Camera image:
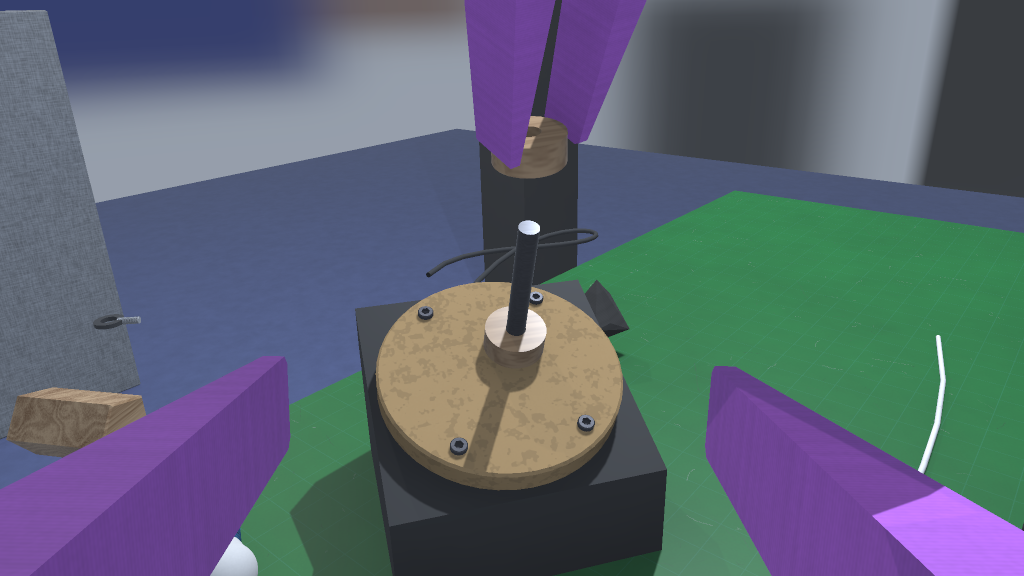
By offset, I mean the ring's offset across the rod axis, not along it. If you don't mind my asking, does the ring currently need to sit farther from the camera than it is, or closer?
closer
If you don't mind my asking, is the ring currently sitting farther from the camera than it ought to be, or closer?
farther
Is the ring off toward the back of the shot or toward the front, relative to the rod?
Toward the back
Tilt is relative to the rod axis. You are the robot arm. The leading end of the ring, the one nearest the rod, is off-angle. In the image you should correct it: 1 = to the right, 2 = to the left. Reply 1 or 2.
2
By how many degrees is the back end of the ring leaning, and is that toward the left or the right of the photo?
7.6°, toward the left.
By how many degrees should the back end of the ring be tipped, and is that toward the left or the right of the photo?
7.6°, toward the right.
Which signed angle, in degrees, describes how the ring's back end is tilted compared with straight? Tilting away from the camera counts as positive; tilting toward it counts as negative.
+7.7°
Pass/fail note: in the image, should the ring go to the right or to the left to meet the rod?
To the right
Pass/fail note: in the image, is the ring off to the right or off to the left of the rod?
Off to the left
